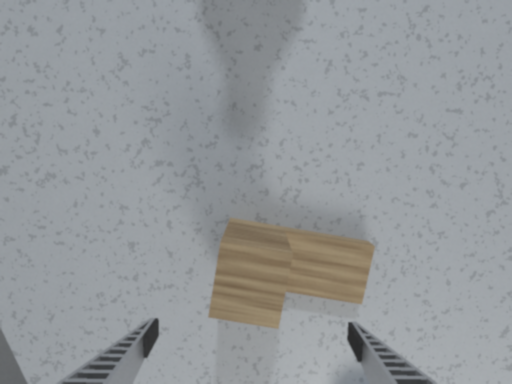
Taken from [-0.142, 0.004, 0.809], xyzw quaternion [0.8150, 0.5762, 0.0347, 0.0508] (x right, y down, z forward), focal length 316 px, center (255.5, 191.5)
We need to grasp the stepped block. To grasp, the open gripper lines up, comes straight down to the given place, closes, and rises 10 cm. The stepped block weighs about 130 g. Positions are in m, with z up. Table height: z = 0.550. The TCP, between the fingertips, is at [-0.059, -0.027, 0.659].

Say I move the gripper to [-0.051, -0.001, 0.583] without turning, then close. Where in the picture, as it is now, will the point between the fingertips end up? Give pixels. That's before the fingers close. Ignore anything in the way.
[291, 270]

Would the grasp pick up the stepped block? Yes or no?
No
